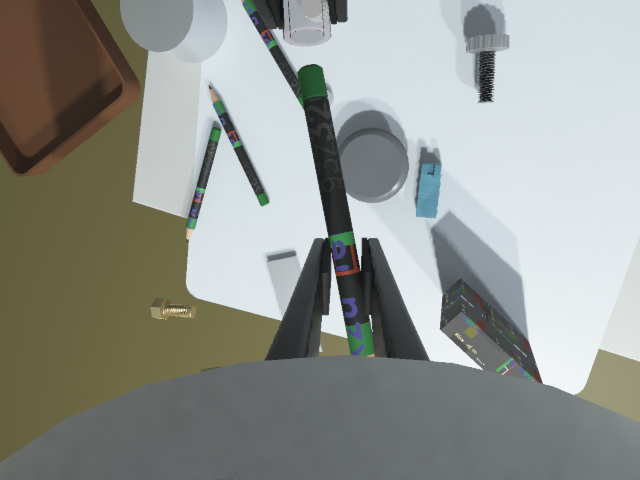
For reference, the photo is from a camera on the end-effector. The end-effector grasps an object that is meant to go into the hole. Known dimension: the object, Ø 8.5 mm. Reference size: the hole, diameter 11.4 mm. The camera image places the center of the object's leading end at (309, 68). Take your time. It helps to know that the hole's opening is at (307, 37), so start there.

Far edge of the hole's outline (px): (307, 43)
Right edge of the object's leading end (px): (319, 66)
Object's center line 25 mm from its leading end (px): (323, 143)
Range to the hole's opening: 17.2 cm
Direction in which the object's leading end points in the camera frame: [-0.19, -0.98, -0.03]
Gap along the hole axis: 11.6 mm
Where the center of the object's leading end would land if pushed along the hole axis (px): (307, 31)

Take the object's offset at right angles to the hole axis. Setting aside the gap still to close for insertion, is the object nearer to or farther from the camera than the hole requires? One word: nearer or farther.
nearer

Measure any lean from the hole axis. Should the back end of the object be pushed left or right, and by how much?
Left, 7°
